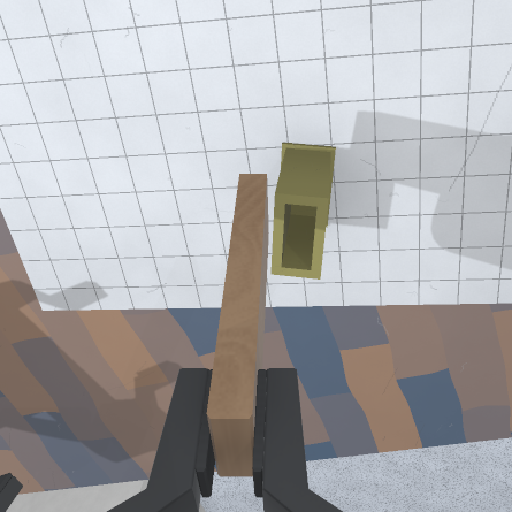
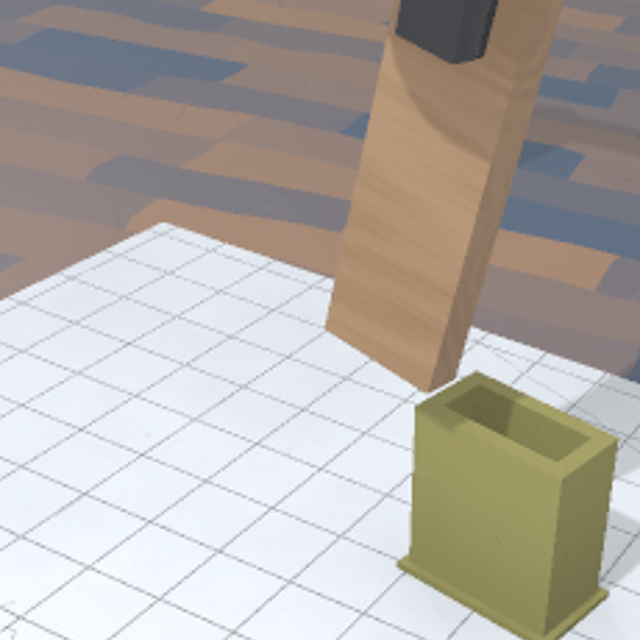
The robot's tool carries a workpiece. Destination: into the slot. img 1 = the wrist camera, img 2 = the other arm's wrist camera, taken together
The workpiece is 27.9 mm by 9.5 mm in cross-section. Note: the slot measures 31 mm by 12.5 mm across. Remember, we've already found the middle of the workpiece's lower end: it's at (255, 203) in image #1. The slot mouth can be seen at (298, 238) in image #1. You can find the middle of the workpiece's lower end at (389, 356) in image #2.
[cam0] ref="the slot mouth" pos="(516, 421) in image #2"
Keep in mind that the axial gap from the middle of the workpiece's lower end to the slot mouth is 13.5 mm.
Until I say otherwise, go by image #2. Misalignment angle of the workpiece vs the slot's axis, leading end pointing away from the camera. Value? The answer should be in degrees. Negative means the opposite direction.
1
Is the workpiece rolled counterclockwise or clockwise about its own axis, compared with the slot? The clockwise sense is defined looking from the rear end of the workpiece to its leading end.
counterclockwise
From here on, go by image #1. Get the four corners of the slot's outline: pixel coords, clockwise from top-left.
(285, 203), (317, 206), (311, 270), (281, 267)
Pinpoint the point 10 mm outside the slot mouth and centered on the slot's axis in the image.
(296, 252)
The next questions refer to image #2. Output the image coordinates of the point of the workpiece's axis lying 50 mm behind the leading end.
(444, 136)
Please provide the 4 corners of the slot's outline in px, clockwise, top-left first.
(442, 405), (479, 384), (591, 438), (557, 462)
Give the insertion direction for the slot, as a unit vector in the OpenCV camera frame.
[-0.11, 0.83, 0.55]
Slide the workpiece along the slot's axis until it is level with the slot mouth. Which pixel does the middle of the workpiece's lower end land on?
(387, 411)
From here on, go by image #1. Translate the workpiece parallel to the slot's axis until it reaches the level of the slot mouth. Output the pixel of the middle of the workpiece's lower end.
(260, 185)
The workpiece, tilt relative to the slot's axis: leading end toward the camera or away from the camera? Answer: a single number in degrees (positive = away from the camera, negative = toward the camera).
-8
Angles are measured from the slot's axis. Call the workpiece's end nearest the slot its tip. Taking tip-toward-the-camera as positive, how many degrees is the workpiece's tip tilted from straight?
8 degrees
